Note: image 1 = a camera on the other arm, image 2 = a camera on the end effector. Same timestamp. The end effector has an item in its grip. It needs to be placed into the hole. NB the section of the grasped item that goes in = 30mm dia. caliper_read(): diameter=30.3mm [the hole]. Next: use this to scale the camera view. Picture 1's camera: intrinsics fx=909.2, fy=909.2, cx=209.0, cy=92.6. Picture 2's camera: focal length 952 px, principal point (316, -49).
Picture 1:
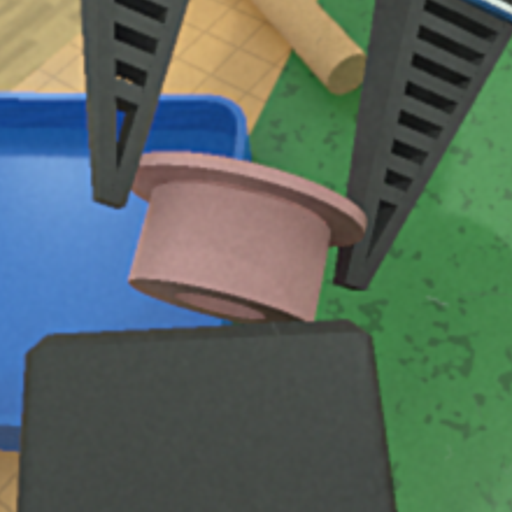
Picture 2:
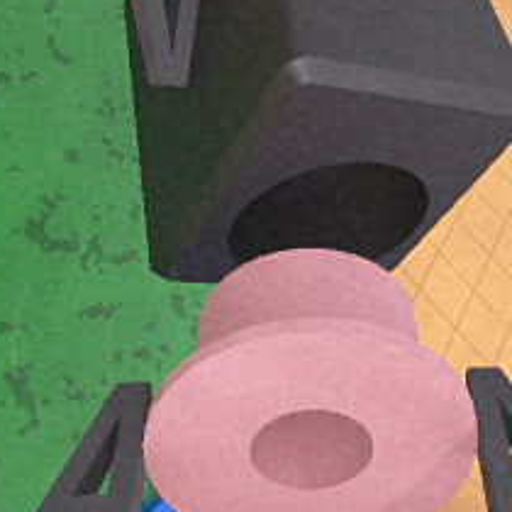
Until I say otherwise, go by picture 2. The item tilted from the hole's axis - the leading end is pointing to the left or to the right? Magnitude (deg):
Right, 8 degrees
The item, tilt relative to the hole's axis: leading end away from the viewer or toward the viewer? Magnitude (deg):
Away, 18 degrees
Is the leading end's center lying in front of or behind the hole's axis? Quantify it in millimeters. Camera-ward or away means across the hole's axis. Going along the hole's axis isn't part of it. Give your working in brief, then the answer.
Picture 2: leading end at (307, 330), hole at (329, 224)
Picture 1: leading end at (219, 306), hole at (197, 384)
Let g be the gap along the axis, d the offset away from picture 2's camera, and s the offset to the right in picture 2
s ≈ -6.5 mm
In picture 2 it looks 12.7 mm out along the axis: 0.87 g + 0.5 d + 0.01 s = 12.7
In picture 1 it looks 11.6 mm out along the axis: 0.97 g - 0.19 d + 0.13 s = 11.6
Solving: g = 13.3 mm, d = 2.4 mm
Answer: Behind, 2.4 mm
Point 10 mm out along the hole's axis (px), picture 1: (194, 316)
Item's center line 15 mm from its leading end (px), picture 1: (240, 215)
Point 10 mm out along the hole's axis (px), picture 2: (346, 287)
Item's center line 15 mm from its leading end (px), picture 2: (310, 427)
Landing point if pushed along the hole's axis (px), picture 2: (288, 244)
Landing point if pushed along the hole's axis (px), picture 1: (223, 392)
